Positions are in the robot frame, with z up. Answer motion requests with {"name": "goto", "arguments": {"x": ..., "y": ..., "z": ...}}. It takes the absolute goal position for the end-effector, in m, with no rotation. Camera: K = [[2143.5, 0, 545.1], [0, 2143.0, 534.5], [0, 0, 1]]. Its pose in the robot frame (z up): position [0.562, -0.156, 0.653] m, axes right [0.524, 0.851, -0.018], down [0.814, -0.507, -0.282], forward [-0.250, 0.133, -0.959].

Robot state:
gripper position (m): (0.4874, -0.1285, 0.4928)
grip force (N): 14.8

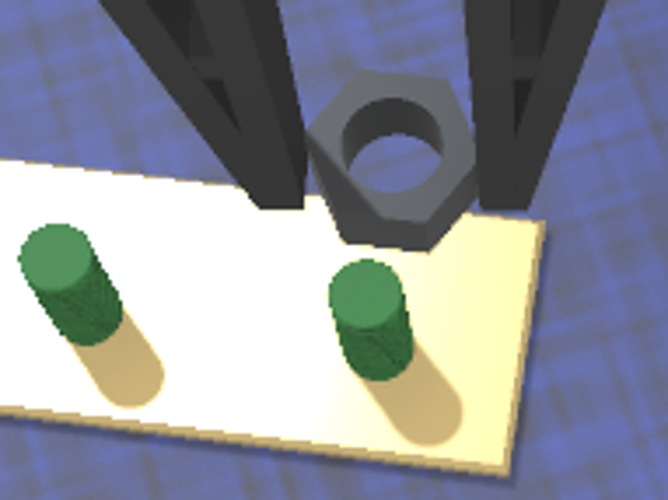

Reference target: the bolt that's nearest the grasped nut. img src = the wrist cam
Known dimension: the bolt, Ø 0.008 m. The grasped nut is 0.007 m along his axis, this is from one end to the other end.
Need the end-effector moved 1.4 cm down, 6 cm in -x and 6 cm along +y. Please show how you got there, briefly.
Now at (0.4874, -0.1285, 0.4928)
Move by (-0.0600, 0.0600, -0.0140)
x: 0.4874 - 0.0600 = 0.4274
y: -0.1285 + 0.0600 = -0.0685
z: 0.4928 - 0.0140 = 0.4788
So: {"name": "goto", "arguments": {"x": 0.4274, "y": -0.0685, "z": 0.4788}}
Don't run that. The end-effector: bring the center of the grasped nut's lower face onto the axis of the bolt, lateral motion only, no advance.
{"name": "goto", "arguments": {"x": 0.4796, "y": -0.1313, "z": 0.4928}}
